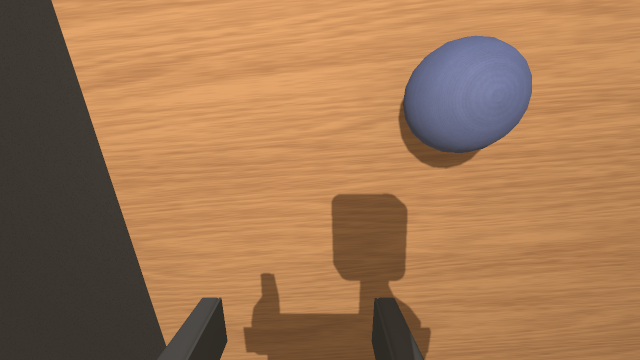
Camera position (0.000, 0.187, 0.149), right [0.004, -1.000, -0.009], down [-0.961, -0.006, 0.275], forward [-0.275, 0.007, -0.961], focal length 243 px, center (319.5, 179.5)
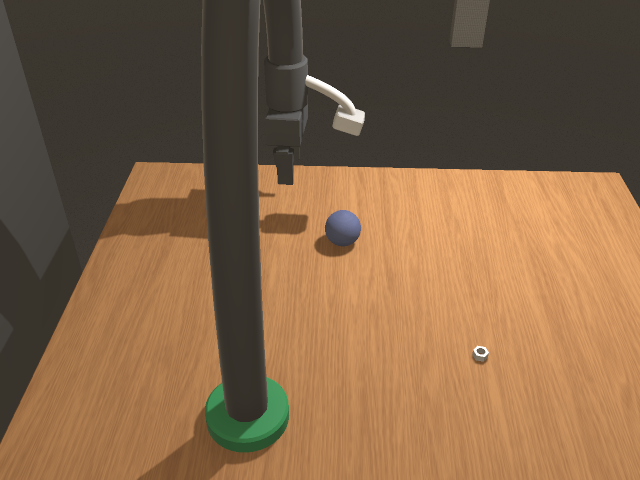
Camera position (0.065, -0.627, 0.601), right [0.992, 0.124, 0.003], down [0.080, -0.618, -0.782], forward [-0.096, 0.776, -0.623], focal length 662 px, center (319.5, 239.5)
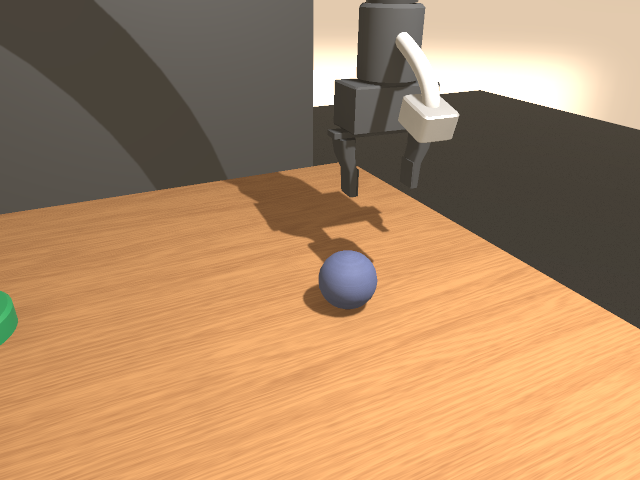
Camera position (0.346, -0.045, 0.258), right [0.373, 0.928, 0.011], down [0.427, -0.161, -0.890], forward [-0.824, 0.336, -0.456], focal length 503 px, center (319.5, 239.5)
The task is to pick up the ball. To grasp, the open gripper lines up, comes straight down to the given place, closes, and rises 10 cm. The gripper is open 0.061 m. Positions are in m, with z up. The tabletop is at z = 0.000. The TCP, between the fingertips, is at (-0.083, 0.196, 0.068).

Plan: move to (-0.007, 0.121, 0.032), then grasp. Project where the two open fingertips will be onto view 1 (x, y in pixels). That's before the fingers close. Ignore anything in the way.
(397, 126) and (528, 125)

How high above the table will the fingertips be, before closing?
0.032 m

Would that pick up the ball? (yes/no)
yes
